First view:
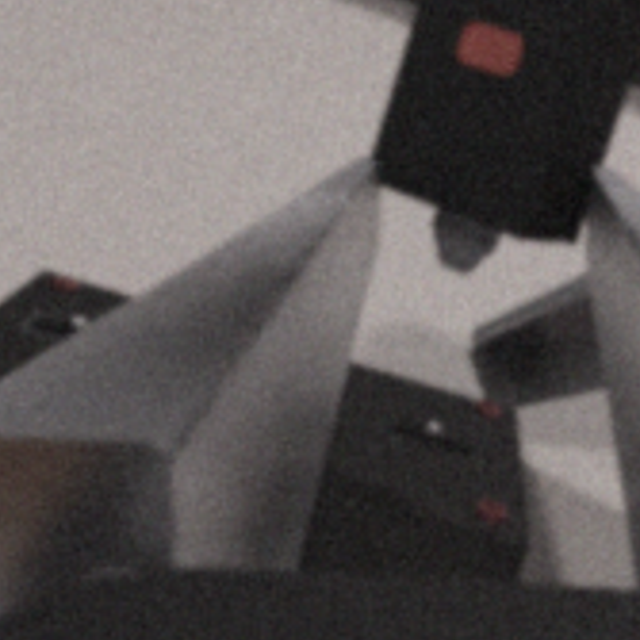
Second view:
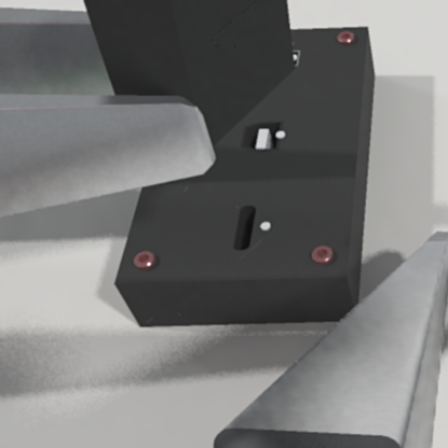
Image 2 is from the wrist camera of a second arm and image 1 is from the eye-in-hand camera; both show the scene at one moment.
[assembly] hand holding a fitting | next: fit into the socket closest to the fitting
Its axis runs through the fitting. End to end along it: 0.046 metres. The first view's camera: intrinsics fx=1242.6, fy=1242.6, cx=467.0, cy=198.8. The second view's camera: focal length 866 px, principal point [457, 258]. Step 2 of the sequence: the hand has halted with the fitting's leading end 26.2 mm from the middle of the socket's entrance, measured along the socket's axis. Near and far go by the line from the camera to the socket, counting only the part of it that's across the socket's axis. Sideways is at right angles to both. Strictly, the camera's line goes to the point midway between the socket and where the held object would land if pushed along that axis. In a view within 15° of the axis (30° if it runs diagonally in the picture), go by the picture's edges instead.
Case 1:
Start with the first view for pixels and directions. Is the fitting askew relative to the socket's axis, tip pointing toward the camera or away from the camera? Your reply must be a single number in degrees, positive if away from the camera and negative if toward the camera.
-6

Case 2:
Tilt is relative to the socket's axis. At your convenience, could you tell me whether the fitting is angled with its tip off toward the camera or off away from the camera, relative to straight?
Toward

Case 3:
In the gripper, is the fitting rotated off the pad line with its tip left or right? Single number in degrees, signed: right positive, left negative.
-15

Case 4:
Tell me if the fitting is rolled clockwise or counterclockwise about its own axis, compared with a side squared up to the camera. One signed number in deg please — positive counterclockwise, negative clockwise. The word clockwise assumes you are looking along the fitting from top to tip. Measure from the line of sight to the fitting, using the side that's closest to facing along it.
-26

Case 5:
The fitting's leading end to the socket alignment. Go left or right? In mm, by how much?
5.0 mm right

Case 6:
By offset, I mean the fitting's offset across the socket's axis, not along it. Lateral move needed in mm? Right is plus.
5.0 mm

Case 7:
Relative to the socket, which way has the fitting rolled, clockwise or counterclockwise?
clockwise

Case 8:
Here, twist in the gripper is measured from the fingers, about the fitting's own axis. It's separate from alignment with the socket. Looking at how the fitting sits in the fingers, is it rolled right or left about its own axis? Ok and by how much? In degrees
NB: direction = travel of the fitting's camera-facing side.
27 deg left

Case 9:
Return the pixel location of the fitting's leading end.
[452, 271]

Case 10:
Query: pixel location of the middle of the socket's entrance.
[432, 440]

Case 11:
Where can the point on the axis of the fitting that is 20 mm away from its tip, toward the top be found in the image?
[494, 142]

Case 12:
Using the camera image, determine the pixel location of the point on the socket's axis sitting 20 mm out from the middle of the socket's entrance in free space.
[472, 319]

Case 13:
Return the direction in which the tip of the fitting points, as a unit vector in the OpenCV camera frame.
[-0.31, 0.95, 0.10]

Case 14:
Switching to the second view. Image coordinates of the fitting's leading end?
[217, 123]

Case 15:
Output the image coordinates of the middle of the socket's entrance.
[244, 227]

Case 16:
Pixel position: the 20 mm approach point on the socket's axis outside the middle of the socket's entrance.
[221, 163]

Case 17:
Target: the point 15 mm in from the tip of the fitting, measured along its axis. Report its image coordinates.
[204, 64]

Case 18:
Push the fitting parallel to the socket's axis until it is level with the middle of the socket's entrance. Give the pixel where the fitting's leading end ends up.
[247, 210]

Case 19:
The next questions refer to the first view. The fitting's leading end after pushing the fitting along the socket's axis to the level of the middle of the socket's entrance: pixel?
[401, 431]

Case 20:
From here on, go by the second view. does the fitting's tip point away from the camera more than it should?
yes

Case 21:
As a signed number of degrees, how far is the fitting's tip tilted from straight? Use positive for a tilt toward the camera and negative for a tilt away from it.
-3°
